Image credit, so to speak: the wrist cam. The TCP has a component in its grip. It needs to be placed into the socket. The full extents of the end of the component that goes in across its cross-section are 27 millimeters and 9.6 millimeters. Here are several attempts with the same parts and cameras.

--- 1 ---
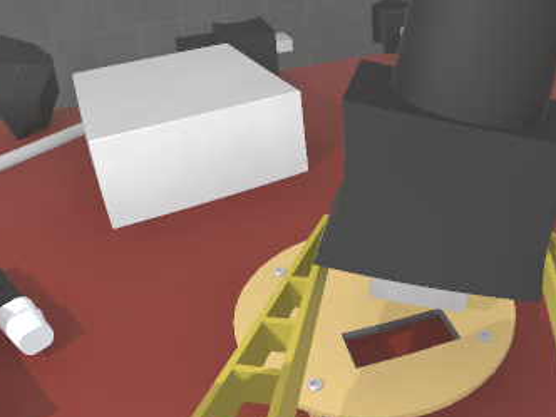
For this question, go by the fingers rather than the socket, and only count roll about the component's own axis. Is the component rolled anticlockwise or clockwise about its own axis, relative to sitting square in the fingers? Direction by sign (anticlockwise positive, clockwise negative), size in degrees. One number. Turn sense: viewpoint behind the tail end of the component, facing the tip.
0
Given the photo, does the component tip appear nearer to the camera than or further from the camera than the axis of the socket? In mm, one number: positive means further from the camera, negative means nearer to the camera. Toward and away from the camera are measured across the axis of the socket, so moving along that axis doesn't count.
+2.5
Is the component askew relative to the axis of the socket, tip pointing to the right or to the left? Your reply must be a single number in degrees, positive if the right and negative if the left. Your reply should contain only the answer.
-13
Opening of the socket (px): (400, 336)
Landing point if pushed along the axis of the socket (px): (416, 330)

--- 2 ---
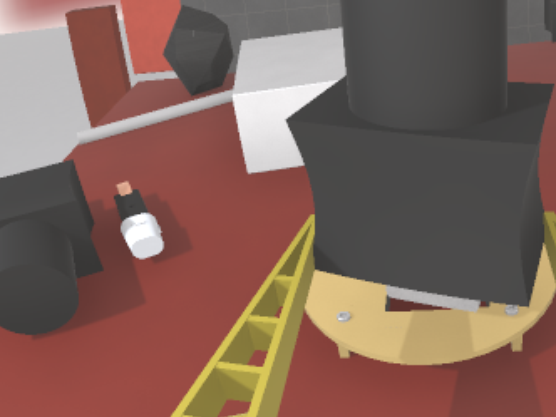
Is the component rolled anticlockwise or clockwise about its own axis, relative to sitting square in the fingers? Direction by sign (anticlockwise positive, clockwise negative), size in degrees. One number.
-18
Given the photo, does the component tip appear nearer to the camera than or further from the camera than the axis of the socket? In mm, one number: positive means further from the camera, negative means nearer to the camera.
-13.4
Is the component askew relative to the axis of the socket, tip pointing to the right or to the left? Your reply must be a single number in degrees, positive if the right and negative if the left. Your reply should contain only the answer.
-1
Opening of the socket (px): (437, 294)
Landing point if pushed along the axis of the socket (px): (438, 322)

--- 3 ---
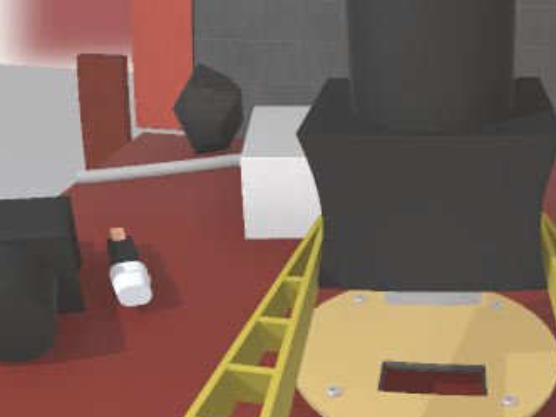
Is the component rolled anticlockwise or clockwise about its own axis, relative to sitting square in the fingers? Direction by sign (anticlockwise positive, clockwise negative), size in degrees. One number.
-1
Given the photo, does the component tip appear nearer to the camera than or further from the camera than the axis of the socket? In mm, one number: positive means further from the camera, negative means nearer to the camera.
+3.7
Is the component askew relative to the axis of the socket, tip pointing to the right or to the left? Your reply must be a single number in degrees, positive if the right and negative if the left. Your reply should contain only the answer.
+2
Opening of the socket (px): (433, 378)
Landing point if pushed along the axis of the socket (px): (429, 371)

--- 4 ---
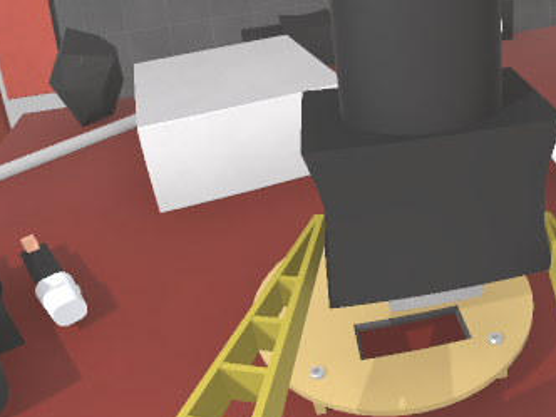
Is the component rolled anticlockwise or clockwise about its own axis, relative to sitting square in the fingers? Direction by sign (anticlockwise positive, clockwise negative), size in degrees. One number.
+12
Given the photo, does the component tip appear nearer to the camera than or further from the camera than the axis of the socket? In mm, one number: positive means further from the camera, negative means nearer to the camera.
+4.1
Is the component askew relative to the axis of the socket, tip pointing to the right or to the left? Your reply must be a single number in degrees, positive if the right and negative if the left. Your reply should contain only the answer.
0
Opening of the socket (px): (411, 332)
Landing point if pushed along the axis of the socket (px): (435, 321)

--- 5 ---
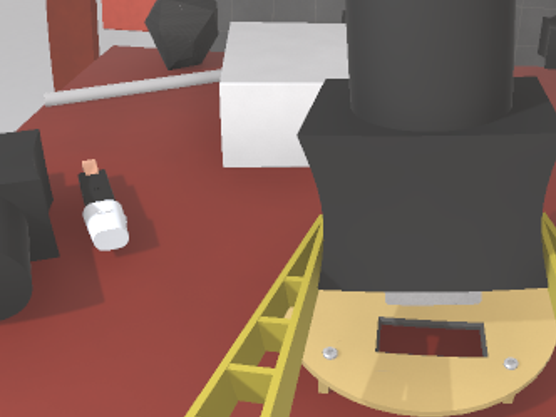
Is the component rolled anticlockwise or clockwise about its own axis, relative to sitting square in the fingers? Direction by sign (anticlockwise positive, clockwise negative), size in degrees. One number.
0
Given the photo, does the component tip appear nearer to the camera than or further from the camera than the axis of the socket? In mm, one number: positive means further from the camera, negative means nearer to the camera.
+4.2
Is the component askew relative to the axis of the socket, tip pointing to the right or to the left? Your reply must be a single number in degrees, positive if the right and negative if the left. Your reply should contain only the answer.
+6
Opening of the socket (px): (431, 337)
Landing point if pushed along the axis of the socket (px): (428, 327)

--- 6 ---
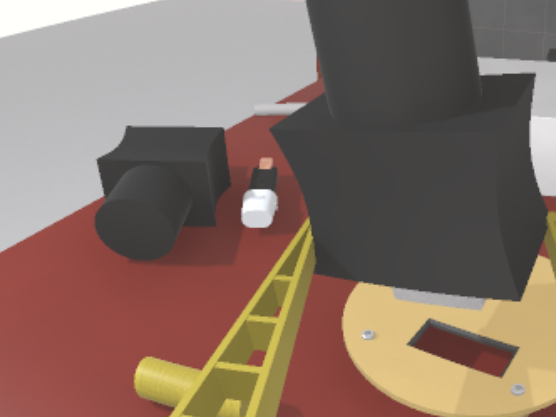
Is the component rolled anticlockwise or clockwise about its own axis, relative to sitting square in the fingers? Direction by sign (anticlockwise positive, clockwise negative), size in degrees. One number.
-22
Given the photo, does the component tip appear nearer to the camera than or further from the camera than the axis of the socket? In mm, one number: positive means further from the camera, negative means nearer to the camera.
-3.7
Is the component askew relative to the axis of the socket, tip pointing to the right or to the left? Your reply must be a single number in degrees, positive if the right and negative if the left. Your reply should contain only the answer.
+10
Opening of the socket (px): (463, 347)
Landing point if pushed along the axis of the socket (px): (441, 353)

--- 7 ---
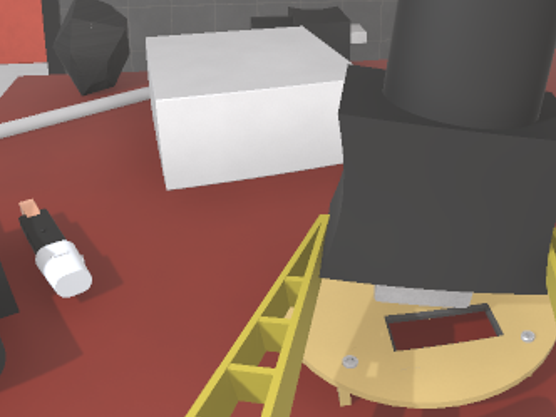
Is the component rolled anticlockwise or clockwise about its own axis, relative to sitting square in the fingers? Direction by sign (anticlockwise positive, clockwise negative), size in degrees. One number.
+5
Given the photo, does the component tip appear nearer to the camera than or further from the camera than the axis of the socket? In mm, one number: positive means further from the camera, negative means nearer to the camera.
+2.3
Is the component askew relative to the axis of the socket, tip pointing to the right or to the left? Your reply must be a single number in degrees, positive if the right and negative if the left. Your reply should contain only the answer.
-6
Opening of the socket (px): (443, 326)
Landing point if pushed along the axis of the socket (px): (418, 319)
